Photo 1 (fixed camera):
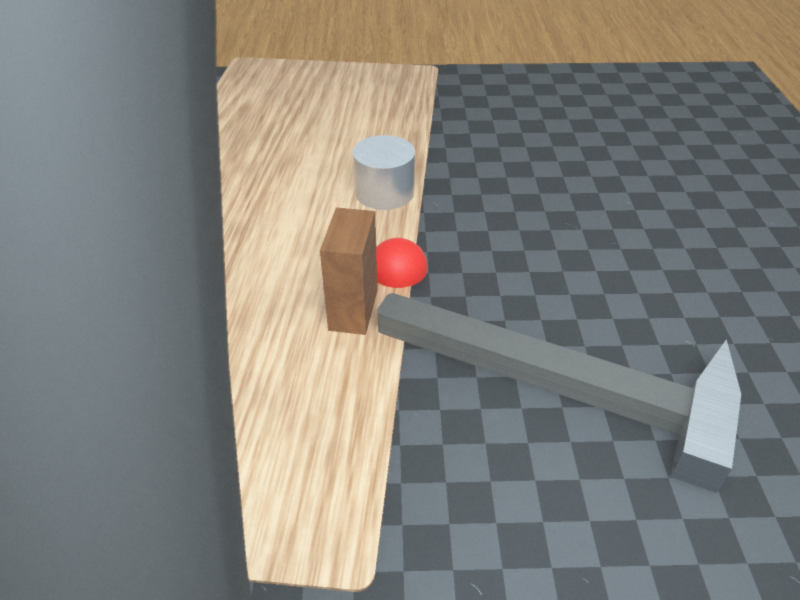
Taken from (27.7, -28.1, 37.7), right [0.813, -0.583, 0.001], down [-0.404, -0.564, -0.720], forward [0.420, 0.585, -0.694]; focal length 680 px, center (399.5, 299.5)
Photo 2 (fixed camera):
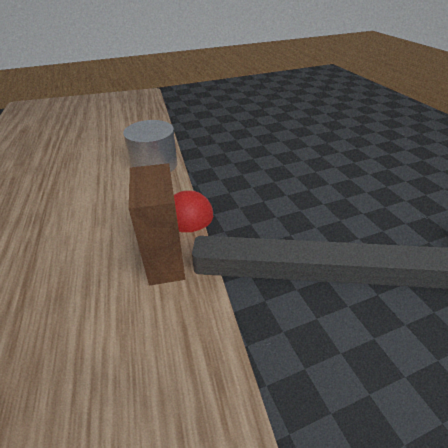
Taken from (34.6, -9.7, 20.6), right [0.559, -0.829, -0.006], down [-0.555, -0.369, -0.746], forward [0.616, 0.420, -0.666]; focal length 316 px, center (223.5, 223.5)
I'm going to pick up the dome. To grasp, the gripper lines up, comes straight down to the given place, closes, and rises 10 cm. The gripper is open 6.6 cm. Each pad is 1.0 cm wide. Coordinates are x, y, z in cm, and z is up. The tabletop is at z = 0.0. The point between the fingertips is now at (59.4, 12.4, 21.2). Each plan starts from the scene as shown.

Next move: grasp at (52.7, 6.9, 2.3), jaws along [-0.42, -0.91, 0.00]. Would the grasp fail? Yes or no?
Yes

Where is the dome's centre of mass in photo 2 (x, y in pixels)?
(187, 208)

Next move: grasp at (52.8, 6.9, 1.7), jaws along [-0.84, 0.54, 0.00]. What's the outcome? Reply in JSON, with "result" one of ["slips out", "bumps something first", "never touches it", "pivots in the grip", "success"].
{"result": "slips out"}
